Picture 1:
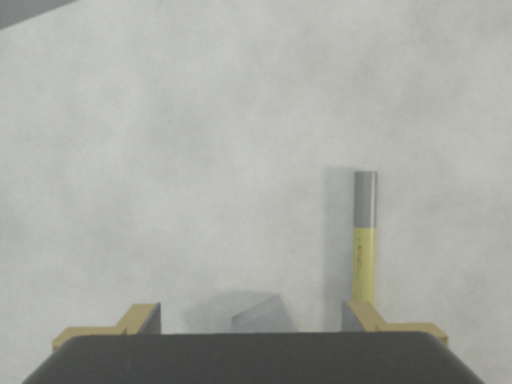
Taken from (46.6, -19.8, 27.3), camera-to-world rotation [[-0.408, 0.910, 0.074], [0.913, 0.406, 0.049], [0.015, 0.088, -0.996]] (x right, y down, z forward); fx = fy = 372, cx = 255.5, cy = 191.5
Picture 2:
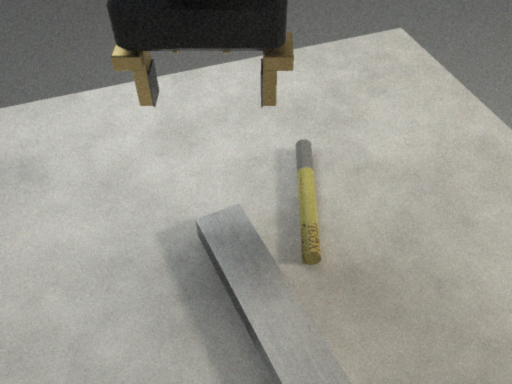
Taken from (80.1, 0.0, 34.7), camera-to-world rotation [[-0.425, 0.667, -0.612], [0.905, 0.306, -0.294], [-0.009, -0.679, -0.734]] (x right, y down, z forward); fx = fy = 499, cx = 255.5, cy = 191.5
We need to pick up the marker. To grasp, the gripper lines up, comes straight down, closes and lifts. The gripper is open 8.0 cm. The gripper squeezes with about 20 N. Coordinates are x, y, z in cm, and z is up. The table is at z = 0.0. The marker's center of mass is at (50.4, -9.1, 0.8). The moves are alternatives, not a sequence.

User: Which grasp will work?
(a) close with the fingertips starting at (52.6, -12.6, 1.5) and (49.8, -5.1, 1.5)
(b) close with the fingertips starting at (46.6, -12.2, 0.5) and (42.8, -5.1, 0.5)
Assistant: (b)

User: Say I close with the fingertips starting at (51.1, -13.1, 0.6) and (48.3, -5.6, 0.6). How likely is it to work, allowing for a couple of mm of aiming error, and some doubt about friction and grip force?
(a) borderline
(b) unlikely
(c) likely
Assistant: c

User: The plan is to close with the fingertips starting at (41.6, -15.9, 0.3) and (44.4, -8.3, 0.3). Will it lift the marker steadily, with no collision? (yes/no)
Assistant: no

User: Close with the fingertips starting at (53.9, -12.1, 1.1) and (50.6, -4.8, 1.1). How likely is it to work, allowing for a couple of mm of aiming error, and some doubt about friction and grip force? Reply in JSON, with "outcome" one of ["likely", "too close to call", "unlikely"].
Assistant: {"outcome": "too close to call"}

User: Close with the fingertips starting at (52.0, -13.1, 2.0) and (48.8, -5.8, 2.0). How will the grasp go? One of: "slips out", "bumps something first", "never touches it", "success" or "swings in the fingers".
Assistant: never touches it

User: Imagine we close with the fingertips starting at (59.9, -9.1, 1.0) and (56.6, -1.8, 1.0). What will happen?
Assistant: A finger hits the solid steel bar on the way in.
